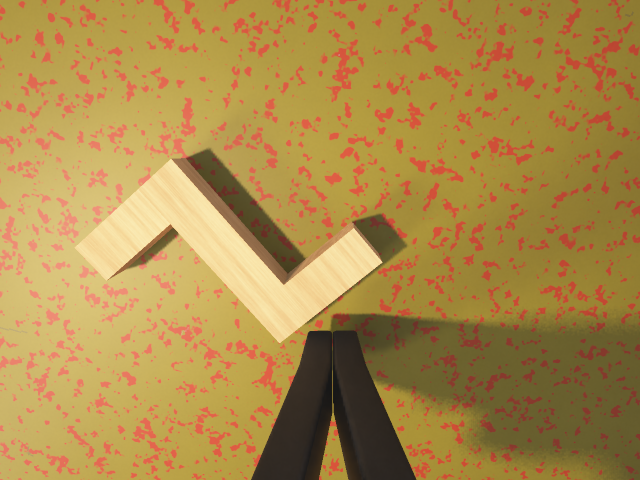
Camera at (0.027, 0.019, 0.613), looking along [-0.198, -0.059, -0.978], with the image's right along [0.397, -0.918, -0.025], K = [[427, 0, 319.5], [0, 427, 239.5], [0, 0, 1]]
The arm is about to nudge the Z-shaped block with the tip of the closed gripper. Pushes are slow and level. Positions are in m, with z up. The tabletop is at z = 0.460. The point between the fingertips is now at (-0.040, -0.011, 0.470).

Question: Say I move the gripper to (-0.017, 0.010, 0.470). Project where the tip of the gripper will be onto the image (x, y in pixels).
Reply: (302, 279)

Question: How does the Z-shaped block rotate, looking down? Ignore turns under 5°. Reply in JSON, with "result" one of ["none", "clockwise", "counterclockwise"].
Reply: {"result": "counterclockwise"}
